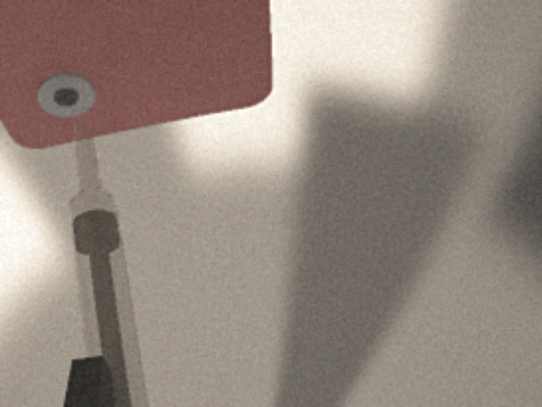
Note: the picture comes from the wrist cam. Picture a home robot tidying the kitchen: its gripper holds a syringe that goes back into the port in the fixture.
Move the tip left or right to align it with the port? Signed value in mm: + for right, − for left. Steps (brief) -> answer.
Tip at [82, 126], port at [66, 97]
Gap along the axis ≈ 17.1 mm
Pushed straight in, it lands at [81, 79]
Its miss has a component of 15.3 px right
Scale that way ≈ 3.75 px/mm
Offset = 15.3 / 3.75 = 4.1 mm
Final answer: -4.1

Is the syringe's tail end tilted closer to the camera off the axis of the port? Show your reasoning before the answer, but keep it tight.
Tip at [82, 126]
50 mm back along its center line: [108, 323]
If it were straight, that would be at [89, 318]
The difference has a component of 6.1 px farther from the camera
At about 1.97 px/mm, that's 6.1 / 1.97 = 3.1 mm
Its tail end leans asin(3.1 / 50) = 4° that way, so its tip points closer to the camera
Final answer: no

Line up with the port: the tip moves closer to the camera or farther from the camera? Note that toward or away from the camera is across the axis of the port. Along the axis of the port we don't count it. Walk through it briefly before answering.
Tip at [82, 126], port at [66, 97]
Gap along the axis ≈ 17.1 mm
Pushed straight in, it lands at [81, 79]
Its miss has a component of 17.2 px closer to the camera
Scale that way ≈ 2.7 px/mm
Offset = 17.2 / 2.7 = 6.4 mm
Final answer: farther

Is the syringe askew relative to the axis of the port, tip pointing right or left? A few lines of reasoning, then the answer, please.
Tip at [82, 126]
50 mm back along its center line: [108, 323]
If it were straight, that would be at [89, 318]
The difference has a component of 19.3 px right
At about 5.08 px/mm, that's 19.3 / 5.08 = 3.8 mm
Its tail end leans asin(3.8 / 50) = 4° that way, so its tip points left
Final answer: left
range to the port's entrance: 15.1 cm
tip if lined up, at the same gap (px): [66, 144]
